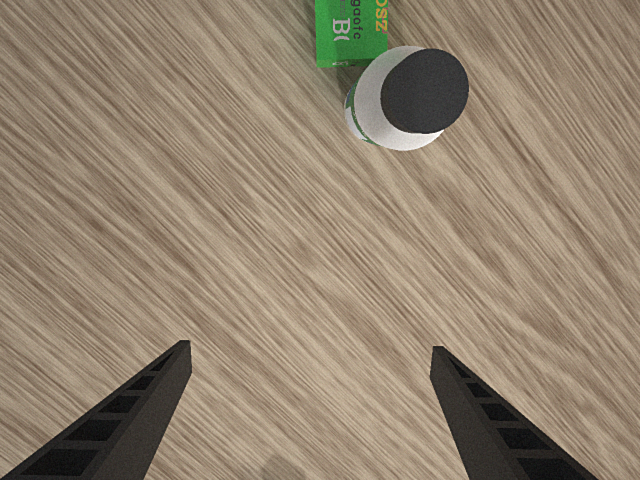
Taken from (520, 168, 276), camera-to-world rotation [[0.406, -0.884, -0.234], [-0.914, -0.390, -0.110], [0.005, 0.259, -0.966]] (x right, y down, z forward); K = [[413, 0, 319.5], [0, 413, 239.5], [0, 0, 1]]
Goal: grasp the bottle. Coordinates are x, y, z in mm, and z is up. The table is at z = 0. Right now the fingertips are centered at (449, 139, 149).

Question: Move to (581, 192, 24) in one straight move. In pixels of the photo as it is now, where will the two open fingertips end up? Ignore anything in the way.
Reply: (246, 4) and (397, 9)

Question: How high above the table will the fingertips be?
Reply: 24 mm

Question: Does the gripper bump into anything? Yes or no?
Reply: Yes

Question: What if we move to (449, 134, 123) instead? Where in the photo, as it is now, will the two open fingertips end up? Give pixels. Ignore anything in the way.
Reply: (220, 326) and (424, 331)

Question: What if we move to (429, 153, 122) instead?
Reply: (162, 348) and (361, 352)

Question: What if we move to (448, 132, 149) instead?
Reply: (208, 365) and (446, 371)

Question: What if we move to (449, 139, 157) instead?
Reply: (183, 370) and (437, 375)
